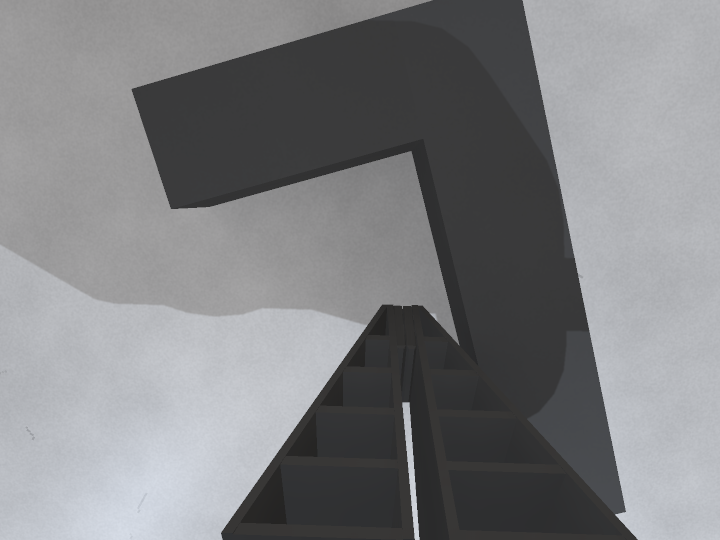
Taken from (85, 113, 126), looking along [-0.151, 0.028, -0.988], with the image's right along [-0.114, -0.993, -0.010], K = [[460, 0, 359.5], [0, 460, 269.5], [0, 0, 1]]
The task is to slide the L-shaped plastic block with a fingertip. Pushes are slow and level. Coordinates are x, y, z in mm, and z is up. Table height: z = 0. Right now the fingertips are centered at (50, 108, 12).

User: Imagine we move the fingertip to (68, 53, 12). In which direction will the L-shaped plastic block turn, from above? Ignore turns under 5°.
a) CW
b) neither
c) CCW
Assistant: c

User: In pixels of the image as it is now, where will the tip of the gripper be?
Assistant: (615, 238)

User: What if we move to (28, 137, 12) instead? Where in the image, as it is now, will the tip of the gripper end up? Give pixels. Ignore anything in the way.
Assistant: (299, 425)
